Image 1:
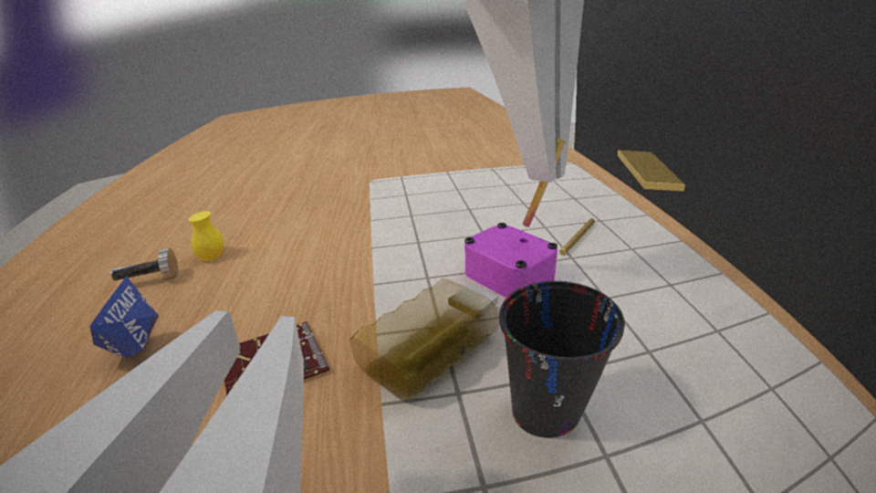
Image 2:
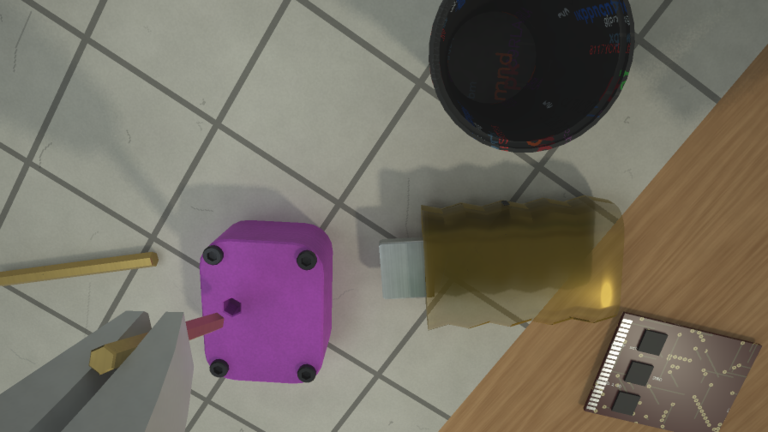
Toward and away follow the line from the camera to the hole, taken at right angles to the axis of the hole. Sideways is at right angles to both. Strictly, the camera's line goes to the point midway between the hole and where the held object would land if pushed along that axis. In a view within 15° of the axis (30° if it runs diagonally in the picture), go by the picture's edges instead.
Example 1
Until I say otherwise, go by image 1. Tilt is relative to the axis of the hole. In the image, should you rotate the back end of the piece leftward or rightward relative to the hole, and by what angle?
Leftward, 17°
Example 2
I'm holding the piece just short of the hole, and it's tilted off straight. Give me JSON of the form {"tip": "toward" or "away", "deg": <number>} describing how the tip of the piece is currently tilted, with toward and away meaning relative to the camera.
{"tip": "away", "deg": 13}
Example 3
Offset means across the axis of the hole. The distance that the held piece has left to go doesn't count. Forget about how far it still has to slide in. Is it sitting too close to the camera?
No
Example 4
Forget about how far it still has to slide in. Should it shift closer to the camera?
Yes
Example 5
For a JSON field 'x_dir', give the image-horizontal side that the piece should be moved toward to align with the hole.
left
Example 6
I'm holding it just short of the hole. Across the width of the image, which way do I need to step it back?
To the left.
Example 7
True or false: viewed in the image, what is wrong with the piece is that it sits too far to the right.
True
